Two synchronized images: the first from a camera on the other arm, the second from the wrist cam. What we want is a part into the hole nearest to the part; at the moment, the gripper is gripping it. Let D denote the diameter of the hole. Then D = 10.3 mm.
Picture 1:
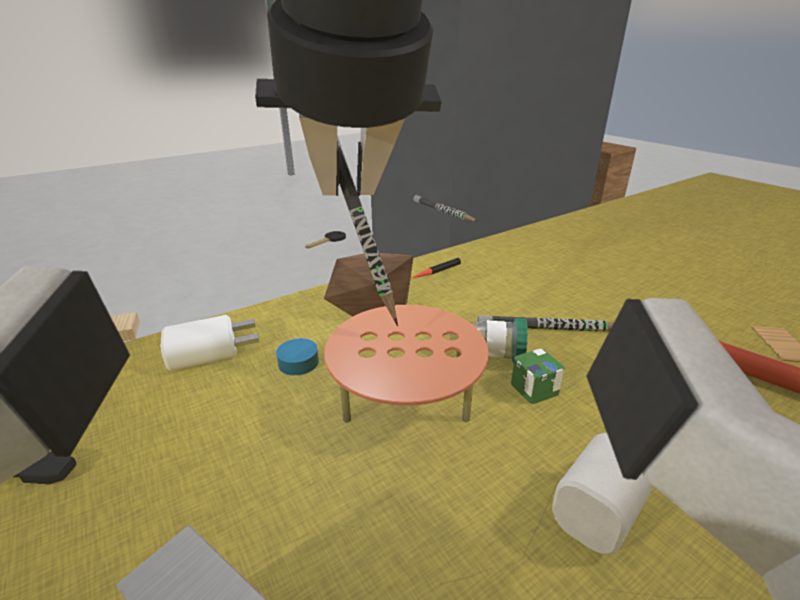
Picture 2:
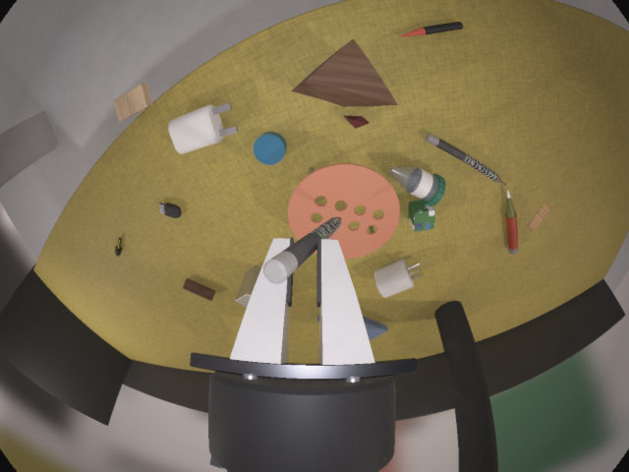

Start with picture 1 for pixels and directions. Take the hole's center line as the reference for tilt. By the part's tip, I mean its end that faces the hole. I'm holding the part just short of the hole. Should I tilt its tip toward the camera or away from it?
Away from the camera.
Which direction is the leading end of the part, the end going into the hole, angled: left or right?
right
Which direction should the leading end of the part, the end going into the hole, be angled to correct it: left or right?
left
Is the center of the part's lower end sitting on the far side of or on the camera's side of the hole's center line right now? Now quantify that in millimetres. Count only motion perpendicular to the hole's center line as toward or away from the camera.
camera's side, 5 mm
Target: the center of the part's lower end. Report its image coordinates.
(397, 326)
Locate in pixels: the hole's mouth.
(396, 335)
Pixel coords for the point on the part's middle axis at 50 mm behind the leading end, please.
(370, 248)
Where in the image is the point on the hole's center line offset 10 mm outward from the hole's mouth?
(396, 322)
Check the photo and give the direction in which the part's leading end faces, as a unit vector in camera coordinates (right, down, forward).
[0.33, 0.93, 0.14]
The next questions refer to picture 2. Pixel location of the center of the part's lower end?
(341, 218)
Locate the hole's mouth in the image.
(341, 206)
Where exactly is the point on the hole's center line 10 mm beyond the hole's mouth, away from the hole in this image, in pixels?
(341, 212)
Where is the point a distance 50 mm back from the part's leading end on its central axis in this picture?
(326, 230)
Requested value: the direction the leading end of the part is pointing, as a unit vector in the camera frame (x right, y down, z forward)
[0.29, -0.22, 0.93]
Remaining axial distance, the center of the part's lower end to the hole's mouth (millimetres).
10 mm
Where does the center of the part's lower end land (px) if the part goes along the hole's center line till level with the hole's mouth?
(340, 211)
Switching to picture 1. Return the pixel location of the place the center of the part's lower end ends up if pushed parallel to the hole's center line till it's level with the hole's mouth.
(397, 340)
